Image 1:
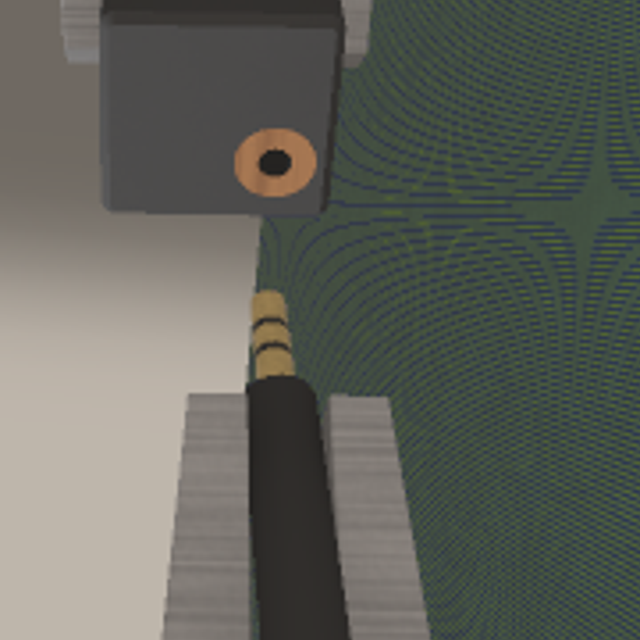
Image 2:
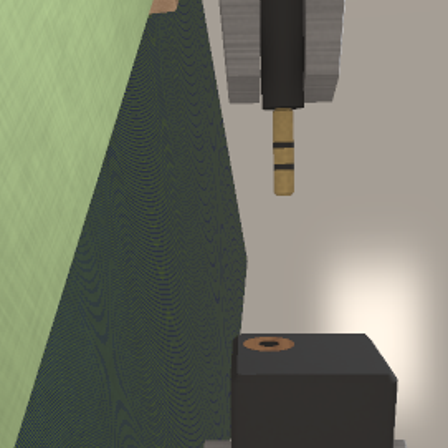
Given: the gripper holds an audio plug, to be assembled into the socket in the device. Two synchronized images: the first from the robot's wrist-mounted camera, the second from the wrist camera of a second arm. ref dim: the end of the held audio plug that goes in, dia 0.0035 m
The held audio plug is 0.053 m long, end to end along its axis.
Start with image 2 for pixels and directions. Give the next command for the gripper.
Shift the audio plug 2 mm left and 2 mm to the far side. Then push it straight in.

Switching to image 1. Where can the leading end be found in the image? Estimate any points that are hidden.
(267, 300)

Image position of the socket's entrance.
(275, 163)

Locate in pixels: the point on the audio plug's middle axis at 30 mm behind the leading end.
(294, 542)

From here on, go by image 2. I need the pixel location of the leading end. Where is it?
(284, 195)

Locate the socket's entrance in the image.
(268, 343)

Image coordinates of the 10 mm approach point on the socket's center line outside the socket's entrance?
(269, 290)

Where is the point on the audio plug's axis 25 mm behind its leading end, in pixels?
(282, 35)

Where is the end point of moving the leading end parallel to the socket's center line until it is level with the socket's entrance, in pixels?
(282, 346)

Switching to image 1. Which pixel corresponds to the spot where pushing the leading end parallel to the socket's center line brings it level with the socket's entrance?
(255, 150)
